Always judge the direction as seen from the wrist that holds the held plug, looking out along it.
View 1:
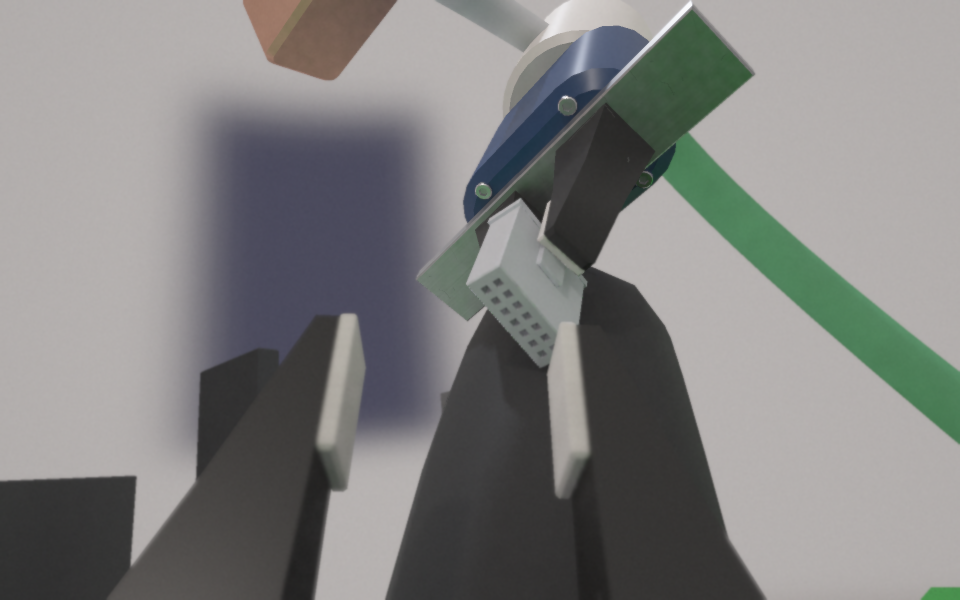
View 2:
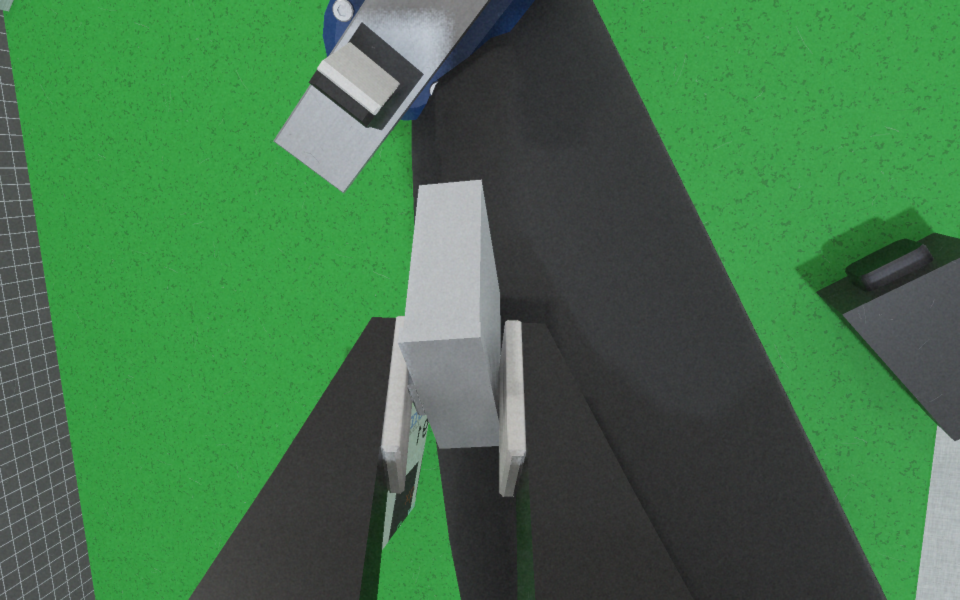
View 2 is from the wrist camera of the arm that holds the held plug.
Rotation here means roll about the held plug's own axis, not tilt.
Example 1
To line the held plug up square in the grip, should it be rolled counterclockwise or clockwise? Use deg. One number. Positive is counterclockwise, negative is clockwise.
-10
